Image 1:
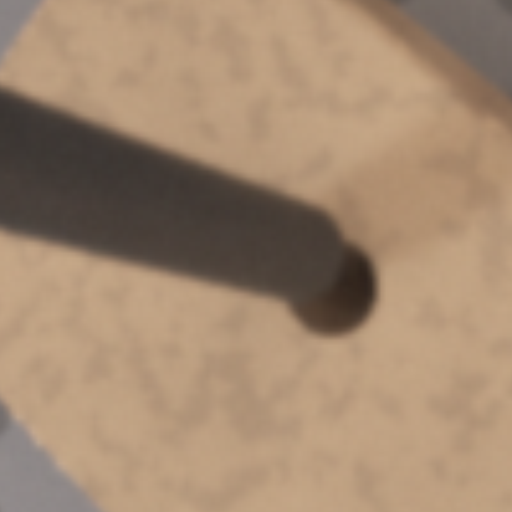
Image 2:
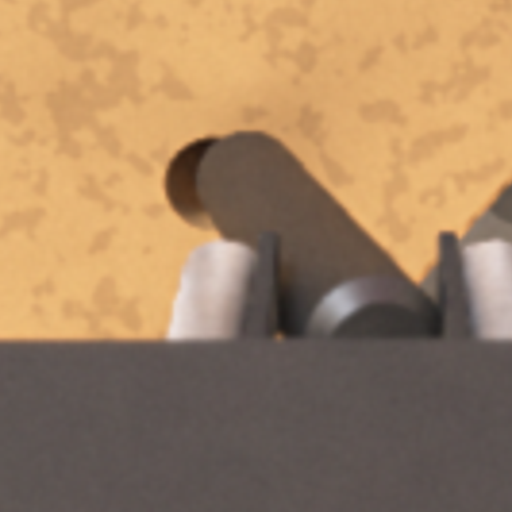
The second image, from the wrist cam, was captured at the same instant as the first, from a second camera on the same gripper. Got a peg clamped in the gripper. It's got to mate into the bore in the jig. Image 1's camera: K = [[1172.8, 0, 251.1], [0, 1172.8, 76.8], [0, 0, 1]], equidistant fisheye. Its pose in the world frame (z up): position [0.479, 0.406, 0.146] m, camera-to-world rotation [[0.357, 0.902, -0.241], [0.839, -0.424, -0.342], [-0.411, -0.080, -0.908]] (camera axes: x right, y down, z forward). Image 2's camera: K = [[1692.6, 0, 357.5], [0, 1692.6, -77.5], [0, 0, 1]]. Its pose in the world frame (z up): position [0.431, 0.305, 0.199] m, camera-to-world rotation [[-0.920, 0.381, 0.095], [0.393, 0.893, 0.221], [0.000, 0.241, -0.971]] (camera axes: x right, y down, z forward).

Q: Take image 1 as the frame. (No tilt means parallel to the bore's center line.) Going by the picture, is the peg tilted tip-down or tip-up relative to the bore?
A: tip-down
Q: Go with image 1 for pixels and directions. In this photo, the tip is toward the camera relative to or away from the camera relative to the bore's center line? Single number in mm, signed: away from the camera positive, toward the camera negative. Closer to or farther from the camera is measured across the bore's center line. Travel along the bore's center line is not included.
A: 1
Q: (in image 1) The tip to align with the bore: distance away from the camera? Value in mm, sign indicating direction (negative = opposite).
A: -1
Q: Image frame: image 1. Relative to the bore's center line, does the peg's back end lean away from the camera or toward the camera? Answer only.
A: away
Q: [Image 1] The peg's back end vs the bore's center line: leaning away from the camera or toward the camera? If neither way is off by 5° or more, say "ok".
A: away
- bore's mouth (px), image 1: (330, 286)
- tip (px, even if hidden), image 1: (306, 255)
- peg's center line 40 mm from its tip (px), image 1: (26, 168)
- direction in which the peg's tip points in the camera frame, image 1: [0.57, 0.28, 0.78]
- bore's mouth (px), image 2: (214, 184)
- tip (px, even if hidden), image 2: (245, 177)
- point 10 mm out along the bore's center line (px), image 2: (206, 224)
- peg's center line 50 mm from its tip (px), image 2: (343, 308)
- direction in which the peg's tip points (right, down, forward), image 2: [-0.21, -0.05, 0.98]
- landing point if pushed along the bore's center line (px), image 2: (246, 169)
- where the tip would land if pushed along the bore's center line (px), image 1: (314, 254)
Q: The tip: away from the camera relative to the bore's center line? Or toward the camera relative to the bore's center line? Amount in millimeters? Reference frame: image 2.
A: toward, 2 mm
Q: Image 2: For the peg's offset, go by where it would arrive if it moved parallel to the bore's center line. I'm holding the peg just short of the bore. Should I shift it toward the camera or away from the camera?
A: I should shift it away from the camera.
